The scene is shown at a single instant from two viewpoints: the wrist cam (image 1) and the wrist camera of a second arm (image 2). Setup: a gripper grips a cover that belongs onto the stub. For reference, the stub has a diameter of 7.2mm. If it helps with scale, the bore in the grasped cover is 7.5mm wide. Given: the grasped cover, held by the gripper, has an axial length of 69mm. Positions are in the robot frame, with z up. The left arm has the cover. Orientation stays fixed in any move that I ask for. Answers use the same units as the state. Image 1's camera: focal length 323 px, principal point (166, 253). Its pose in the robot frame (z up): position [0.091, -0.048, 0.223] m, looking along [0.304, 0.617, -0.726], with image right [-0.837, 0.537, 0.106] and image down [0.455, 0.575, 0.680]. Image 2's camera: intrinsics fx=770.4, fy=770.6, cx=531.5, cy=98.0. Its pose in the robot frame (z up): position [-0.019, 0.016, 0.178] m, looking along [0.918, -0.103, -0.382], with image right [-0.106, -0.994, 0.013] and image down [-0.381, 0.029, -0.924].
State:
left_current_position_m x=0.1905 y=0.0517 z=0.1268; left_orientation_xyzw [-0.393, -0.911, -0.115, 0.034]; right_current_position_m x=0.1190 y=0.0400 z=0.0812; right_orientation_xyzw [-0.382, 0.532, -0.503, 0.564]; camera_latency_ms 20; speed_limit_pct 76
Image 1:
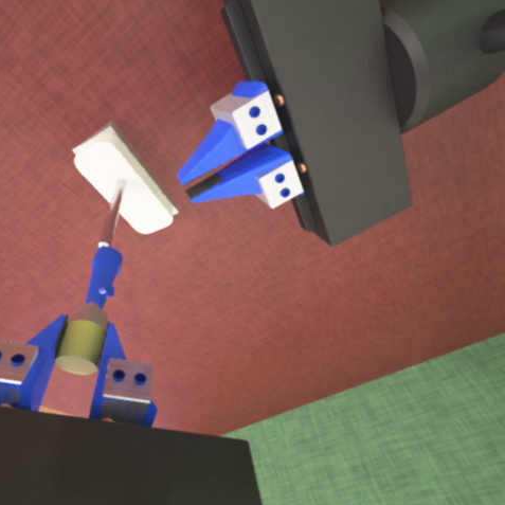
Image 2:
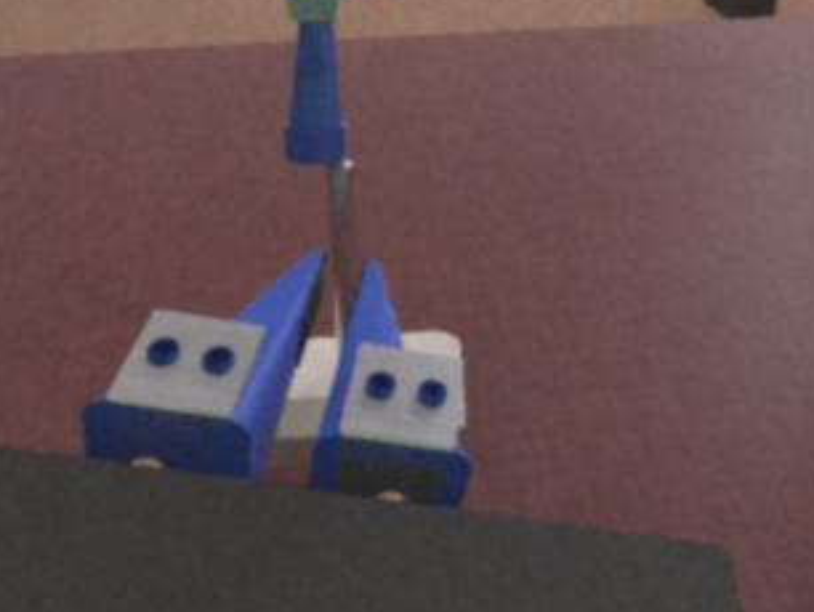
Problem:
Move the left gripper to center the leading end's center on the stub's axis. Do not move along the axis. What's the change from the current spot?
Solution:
x=-0.0014 y=-0.0068 z=0.0003
